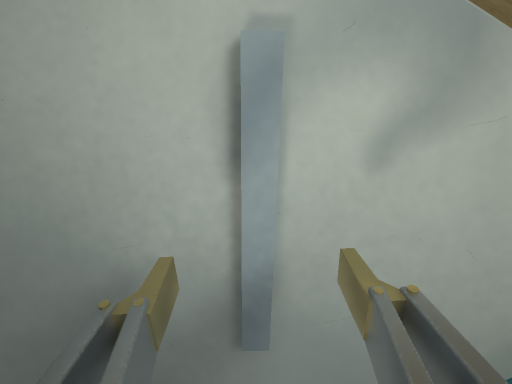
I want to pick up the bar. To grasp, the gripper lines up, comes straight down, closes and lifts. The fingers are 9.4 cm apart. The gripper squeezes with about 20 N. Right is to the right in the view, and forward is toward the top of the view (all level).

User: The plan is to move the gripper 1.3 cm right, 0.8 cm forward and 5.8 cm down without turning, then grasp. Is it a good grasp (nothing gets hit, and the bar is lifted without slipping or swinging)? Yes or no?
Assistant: Yes
